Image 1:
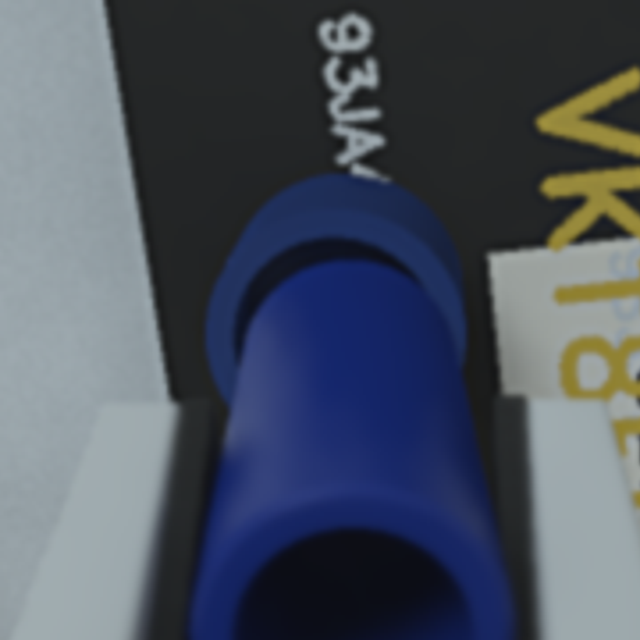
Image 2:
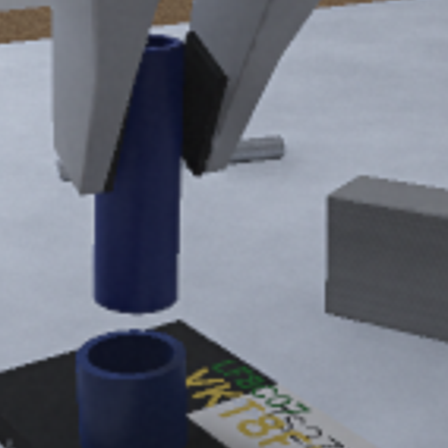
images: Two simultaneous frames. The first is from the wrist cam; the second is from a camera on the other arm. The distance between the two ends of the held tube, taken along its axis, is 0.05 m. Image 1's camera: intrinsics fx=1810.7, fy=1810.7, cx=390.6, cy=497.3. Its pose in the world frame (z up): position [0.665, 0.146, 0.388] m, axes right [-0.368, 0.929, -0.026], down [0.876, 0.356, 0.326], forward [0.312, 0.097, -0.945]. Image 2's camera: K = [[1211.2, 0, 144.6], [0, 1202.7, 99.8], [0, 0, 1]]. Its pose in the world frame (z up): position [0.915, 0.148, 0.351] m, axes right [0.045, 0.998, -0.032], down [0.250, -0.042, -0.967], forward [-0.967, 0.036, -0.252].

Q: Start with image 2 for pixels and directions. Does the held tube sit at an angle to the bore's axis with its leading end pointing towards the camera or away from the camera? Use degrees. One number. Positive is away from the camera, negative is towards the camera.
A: -0.3
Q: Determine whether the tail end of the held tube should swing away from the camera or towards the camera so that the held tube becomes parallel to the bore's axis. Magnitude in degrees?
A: 0.3° towards
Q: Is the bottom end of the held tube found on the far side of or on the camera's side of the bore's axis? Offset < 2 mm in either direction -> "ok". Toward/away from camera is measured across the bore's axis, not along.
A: ok
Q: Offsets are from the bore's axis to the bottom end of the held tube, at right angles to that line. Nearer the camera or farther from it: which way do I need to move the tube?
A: Nearer the camera.
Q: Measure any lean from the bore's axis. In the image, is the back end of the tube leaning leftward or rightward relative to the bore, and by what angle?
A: Rightward, 3.0°
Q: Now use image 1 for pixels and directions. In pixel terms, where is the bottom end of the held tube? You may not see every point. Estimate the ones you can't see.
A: x=350, y=365
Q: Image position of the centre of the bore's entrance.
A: x=335, y=338
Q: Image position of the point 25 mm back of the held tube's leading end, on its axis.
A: x=351, y=473
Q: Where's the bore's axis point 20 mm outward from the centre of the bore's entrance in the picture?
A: x=320, y=406
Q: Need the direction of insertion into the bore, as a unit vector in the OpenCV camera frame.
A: [0.03, -0.33, 0.94]
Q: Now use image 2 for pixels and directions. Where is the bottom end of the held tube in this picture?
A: x=135, y=296
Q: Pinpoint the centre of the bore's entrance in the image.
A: x=130, y=353
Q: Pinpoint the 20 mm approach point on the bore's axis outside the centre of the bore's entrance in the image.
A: x=127, y=257
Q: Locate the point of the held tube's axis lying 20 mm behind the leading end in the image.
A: x=137, y=198
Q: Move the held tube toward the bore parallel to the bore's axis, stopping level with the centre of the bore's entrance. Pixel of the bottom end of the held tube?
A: x=137, y=350
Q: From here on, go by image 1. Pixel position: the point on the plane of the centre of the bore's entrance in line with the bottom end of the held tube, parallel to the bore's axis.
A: x=356, y=330
